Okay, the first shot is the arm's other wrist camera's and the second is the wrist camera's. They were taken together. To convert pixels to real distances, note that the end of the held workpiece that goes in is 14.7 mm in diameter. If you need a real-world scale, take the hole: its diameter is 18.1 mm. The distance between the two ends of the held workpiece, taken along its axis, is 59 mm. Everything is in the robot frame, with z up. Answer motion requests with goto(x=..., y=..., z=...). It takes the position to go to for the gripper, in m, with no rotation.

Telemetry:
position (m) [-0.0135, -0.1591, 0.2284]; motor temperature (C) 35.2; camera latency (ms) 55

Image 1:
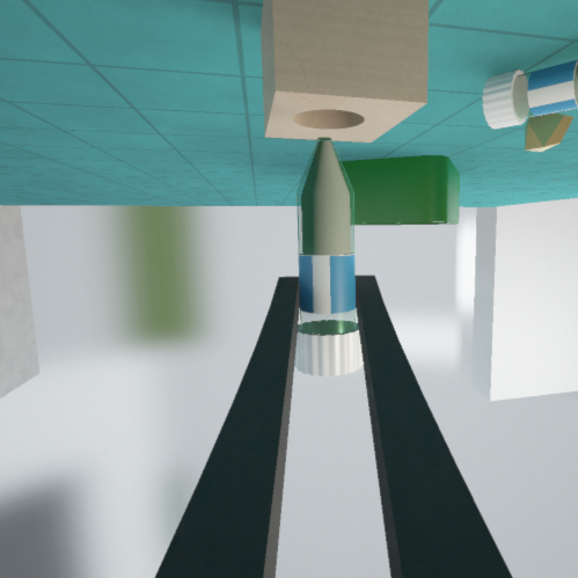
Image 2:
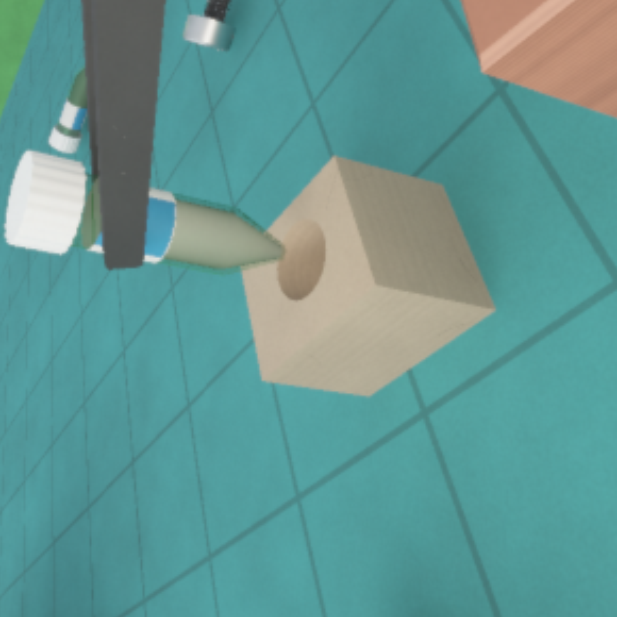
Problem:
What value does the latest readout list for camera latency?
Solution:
55 ms
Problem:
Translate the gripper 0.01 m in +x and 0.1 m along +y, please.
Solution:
goto(x=-0.0035, y=-0.0591, z=0.2284)
